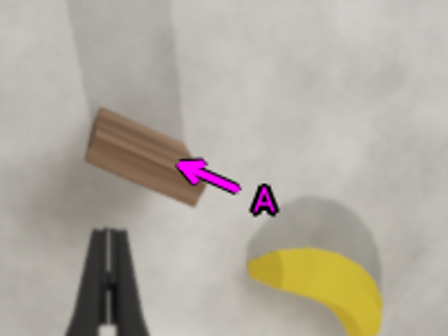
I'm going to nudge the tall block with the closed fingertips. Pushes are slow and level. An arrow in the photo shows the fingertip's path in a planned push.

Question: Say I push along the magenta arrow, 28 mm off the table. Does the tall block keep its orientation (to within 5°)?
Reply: Yes.
